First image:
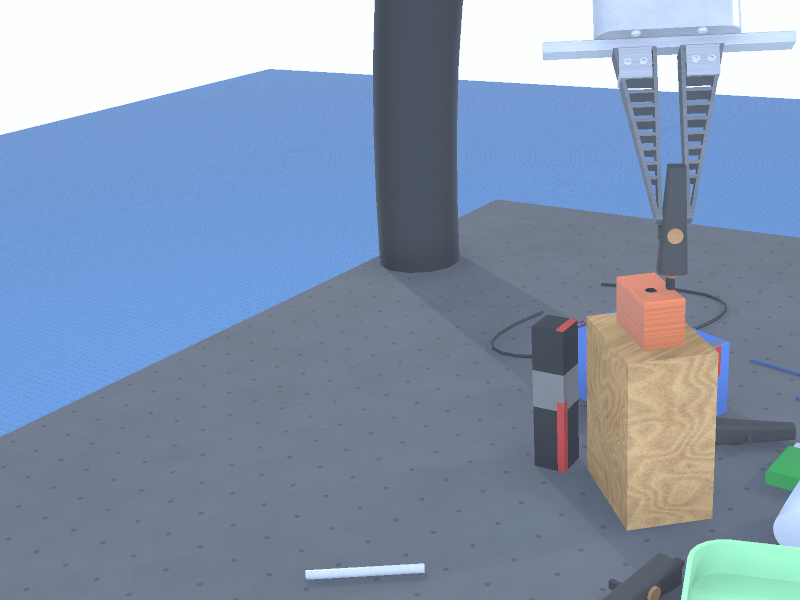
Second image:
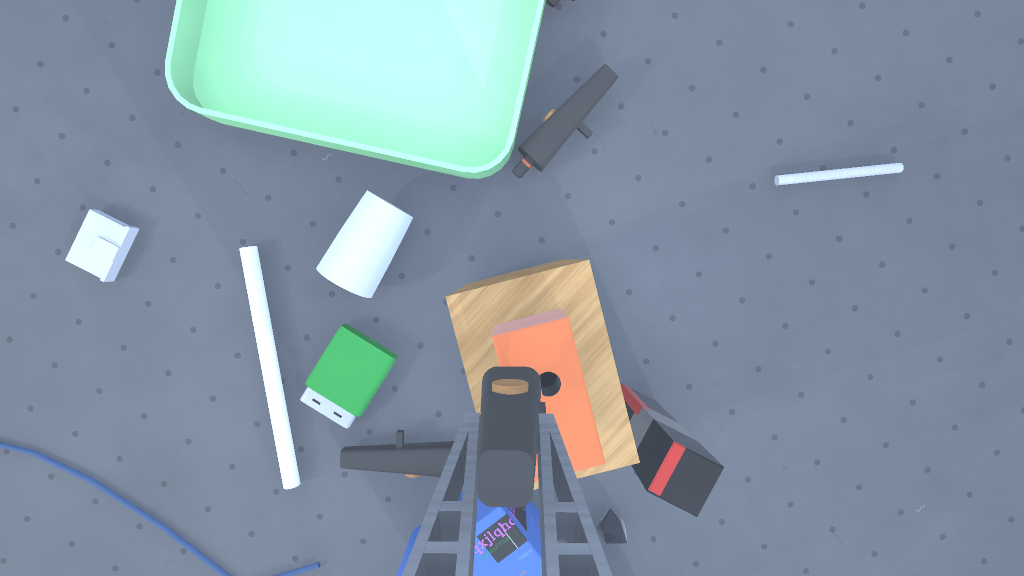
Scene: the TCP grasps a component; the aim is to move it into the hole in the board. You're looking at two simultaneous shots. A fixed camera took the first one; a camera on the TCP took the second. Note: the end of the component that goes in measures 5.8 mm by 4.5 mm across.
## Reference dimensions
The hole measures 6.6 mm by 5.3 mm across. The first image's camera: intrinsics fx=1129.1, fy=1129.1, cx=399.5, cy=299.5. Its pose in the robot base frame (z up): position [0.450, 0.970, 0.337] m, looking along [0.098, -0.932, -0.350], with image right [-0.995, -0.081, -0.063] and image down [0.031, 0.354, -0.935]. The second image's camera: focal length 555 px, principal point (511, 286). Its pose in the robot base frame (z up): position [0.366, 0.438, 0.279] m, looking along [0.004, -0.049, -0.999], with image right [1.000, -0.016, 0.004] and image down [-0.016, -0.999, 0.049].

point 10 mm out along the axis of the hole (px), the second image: (551, 392)
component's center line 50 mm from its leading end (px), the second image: (507, 445)
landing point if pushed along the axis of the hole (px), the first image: (671, 288)
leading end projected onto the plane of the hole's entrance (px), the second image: (511, 387)
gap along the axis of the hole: 0 mm
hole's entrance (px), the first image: (651, 290)
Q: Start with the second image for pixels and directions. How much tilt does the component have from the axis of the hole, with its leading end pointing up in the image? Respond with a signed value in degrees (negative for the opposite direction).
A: -1
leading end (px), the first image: (671, 288)
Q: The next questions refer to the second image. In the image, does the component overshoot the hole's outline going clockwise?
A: Yes.
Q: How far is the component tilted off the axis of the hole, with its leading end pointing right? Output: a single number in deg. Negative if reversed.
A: 1
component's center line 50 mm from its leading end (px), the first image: (675, 197)
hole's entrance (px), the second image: (548, 384)
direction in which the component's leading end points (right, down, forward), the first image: [0.04, 0.93, 0.36]
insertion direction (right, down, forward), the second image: [0.00, -0.05, 1.00]
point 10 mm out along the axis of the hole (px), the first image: (651, 272)
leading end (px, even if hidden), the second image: (511, 387)
